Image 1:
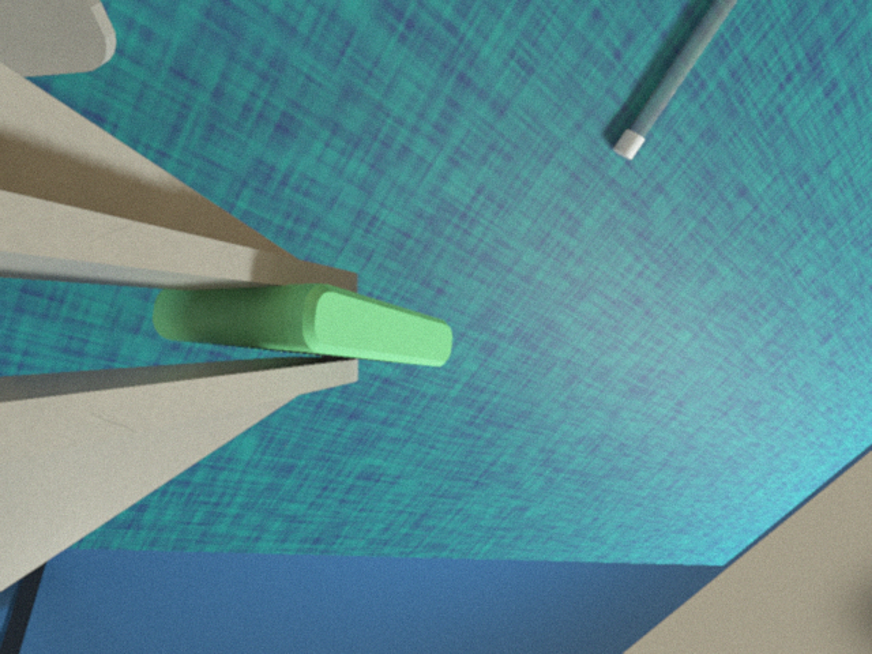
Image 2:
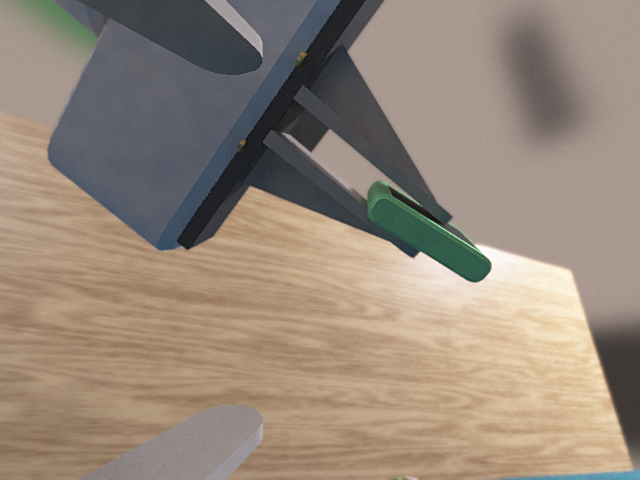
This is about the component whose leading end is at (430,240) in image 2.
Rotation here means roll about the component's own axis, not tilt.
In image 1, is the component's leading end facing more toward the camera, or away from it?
away
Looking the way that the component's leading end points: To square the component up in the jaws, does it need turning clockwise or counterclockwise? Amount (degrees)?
counterclockwise, 7 deg
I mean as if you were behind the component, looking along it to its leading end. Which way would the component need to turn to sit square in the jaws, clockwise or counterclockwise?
counterclockwise
